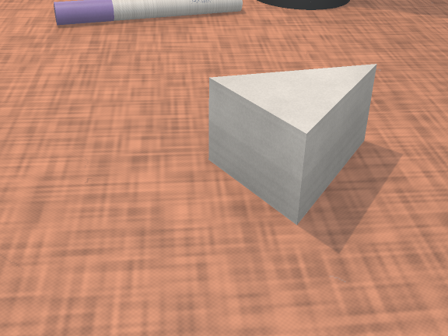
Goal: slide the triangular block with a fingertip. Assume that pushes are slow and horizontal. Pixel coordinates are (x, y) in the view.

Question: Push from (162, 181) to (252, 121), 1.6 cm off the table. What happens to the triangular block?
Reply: It slides, and turns clockwise by about 45° (seen from above).
